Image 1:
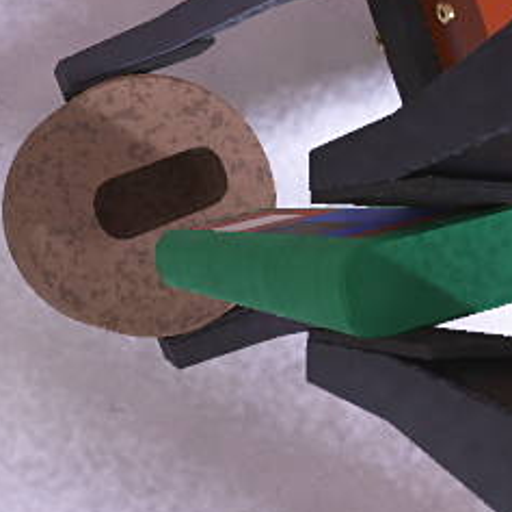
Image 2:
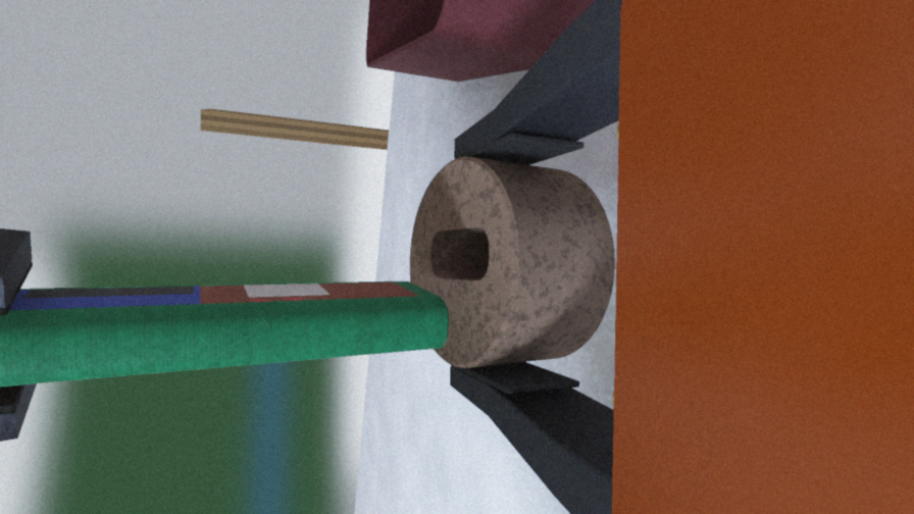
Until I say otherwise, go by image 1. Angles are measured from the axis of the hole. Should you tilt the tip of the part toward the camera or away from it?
toward
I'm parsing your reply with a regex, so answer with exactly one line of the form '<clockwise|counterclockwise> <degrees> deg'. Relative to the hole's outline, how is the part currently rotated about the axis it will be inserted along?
clockwise 8 deg
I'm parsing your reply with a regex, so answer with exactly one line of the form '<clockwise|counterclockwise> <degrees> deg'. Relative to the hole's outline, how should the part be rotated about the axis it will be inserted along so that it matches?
counterclockwise 8 deg
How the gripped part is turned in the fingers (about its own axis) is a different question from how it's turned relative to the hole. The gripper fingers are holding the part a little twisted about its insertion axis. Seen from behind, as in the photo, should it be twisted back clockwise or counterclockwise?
Clockwise
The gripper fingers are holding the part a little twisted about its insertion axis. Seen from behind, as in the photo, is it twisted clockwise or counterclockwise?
Counterclockwise
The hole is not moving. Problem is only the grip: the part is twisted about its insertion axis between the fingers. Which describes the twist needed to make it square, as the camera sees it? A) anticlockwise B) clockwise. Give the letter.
B
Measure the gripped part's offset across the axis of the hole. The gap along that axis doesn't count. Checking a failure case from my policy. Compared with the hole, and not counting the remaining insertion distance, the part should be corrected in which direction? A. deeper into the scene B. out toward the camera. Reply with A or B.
B
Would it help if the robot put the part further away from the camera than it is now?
No
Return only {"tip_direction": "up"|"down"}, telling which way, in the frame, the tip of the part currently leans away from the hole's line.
{"tip_direction": "up"}
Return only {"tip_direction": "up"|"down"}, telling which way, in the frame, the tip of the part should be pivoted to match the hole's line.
{"tip_direction": "down"}
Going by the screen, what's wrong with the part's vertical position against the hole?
It's low
